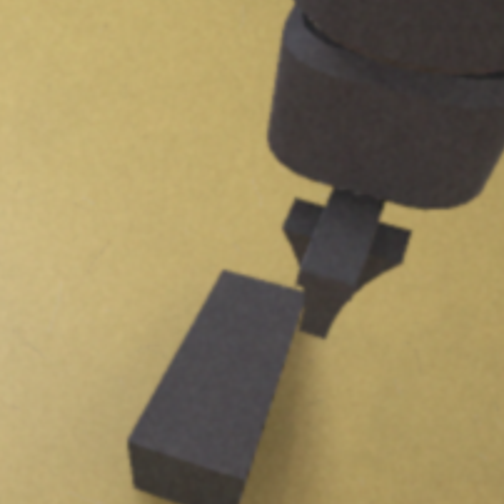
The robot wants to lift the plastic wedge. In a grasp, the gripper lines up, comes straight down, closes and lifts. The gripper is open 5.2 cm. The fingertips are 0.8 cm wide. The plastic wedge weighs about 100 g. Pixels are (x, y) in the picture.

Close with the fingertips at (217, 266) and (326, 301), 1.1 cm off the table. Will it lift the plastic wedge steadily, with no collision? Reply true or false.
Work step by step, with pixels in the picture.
Way in: clear.
Between the pads: nothing. They close 0.4 cm short of it.
Answer: false
